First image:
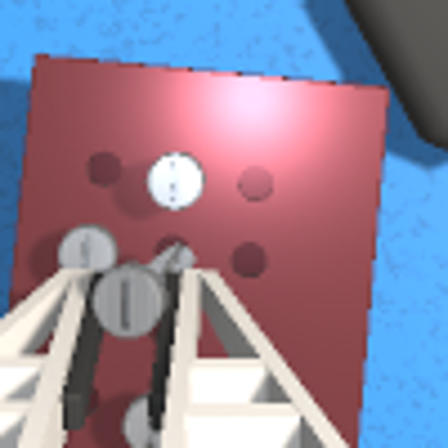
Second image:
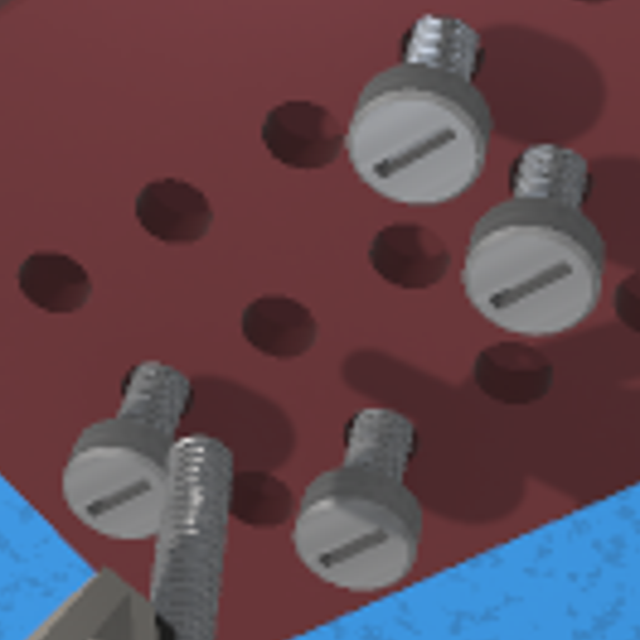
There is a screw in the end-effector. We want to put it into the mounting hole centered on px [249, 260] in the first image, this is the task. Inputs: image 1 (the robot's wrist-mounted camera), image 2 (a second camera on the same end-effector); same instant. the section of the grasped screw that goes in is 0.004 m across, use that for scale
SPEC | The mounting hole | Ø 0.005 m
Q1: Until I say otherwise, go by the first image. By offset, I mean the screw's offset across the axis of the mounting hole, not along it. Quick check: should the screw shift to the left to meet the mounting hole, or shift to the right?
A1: It should shift to the right.
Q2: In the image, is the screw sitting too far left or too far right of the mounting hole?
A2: Left
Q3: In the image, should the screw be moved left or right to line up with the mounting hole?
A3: Right
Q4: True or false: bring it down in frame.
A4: True
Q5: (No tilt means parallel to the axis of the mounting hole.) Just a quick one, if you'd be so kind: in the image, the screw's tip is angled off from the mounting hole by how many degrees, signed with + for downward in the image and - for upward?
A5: -2°
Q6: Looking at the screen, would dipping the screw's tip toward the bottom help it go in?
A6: Yes
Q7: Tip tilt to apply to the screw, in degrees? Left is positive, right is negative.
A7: +8°
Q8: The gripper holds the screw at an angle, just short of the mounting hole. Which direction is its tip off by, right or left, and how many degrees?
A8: Right, 8 degrees
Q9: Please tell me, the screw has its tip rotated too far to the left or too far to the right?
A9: Too far to the right.
